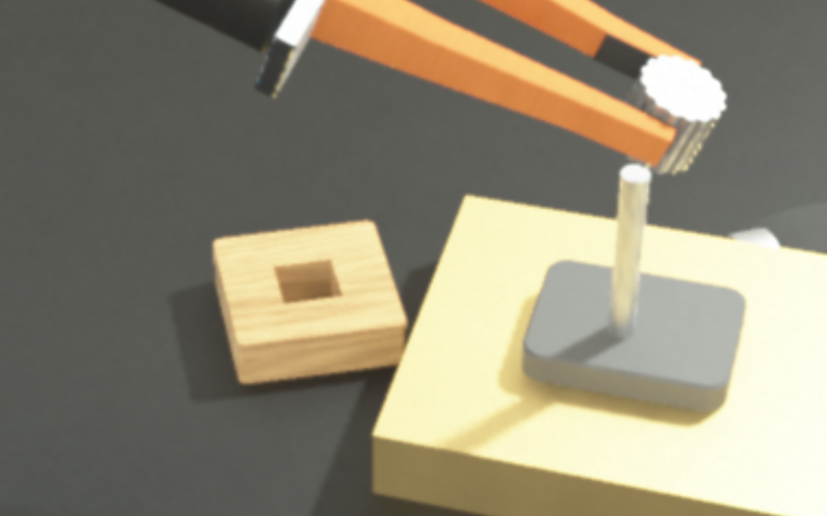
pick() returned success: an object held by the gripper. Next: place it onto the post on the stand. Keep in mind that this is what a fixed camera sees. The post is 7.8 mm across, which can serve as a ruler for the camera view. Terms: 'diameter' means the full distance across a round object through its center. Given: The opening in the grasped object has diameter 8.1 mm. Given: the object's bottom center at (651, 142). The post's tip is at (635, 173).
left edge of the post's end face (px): (621, 172)
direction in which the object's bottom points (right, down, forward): [-0.27, 0.66, 0.70]
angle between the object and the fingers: 90.0°
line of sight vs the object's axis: 51.9°
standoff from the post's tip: 13.7 mm
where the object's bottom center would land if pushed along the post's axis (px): (647, 182)
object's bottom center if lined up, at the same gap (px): (639, 133)
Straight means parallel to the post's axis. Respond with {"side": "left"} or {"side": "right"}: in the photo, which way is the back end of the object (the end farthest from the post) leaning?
{"side": "right"}
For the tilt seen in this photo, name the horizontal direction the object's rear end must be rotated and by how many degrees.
Left, 19.2°
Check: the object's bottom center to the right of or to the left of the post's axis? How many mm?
right, 3.5 mm
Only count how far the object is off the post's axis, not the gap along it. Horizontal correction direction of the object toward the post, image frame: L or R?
L
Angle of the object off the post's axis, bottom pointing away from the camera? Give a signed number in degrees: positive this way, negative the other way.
4.7
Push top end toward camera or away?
away
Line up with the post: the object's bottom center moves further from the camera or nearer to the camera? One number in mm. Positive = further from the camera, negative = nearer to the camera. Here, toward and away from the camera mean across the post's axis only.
3.5
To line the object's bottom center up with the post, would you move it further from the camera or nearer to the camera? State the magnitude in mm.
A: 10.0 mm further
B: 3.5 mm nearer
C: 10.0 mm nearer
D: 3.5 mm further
D
